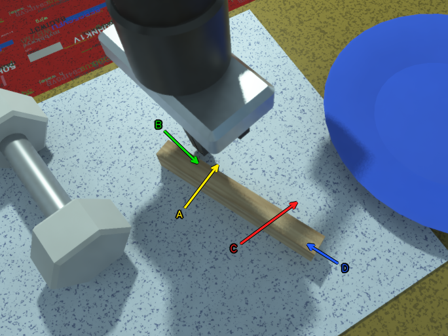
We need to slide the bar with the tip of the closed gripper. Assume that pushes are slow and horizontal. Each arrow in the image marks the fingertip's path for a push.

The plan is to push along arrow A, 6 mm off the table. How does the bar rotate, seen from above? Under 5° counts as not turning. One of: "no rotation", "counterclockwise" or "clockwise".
clockwise
